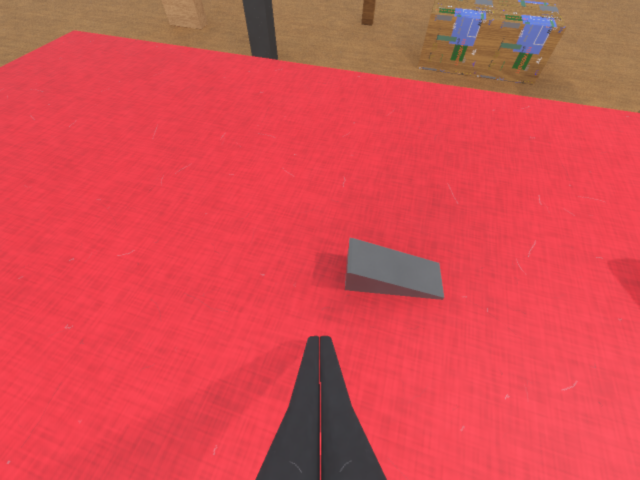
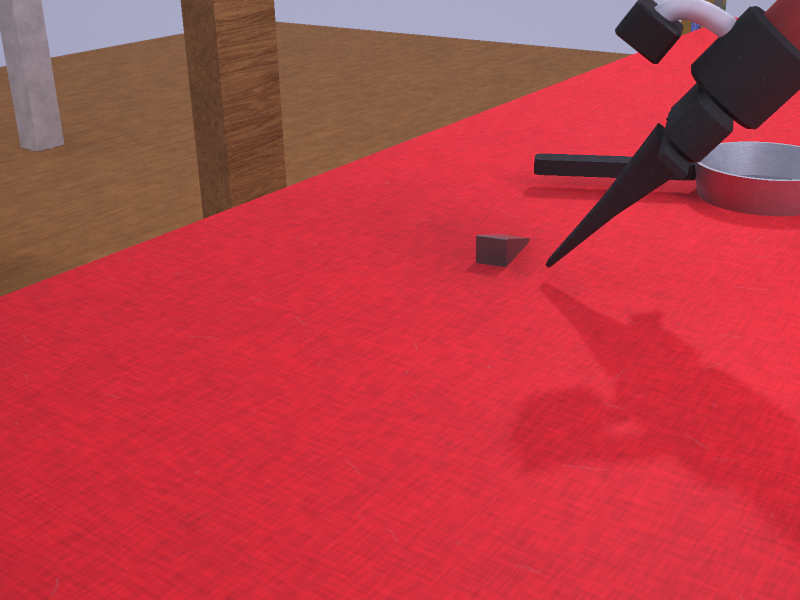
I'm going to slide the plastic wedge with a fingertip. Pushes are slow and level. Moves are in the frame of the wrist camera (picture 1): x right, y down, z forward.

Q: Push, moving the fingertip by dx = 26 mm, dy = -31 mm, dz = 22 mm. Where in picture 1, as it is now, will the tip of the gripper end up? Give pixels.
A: [365, 273]

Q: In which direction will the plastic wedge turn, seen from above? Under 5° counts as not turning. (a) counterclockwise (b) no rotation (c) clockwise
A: c

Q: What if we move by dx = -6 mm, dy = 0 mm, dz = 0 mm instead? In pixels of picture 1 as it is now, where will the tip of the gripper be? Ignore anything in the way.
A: [307, 338]
